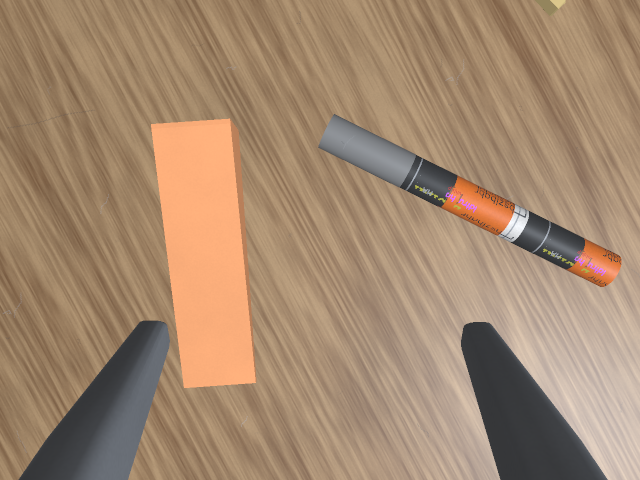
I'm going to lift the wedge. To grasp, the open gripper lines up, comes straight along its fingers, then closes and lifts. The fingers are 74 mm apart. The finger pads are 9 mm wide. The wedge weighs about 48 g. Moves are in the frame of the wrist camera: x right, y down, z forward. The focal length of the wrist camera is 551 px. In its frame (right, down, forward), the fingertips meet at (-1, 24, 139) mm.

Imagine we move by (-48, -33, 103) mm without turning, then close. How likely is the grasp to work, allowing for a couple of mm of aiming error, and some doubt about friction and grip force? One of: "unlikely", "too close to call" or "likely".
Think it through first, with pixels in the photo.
Open fingertips: (123, 217) and (291, 218)
Their height above the table: 9 mm
Way in: clear.
The fingers overlap it by 10 mm from their tips.
Width at the pads: 32 mm
Once gripped, the pads press on it head-on.
Weight: about 48 g
Center of mass: (205, 225)
The pads can hold that.
Answer: likely
